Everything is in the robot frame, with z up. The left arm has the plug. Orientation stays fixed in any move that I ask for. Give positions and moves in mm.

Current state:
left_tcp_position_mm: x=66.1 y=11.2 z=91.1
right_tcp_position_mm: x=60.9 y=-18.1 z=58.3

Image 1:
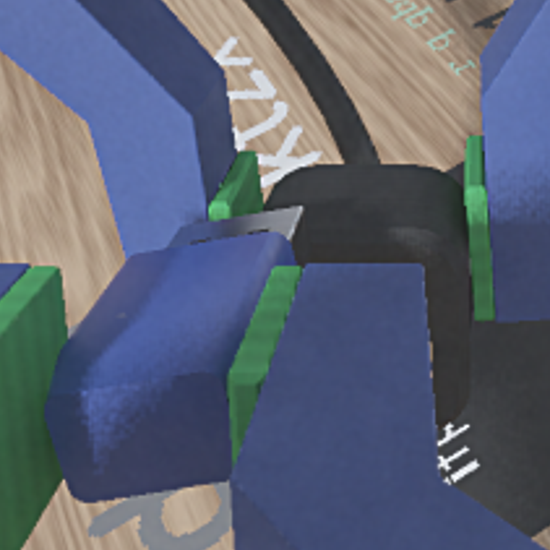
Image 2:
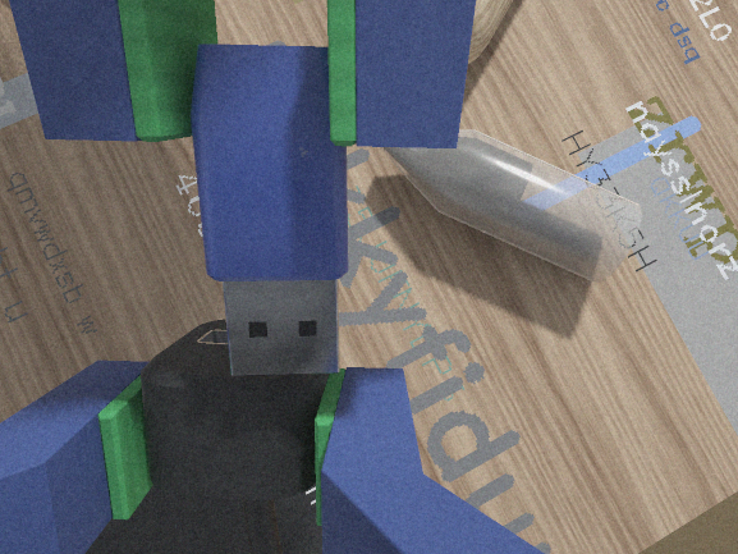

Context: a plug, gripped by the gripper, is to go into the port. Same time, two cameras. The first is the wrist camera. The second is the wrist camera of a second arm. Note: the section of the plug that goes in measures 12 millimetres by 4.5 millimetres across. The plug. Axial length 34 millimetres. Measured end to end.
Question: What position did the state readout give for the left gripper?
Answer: x=66.1 y=11.2 z=91.1
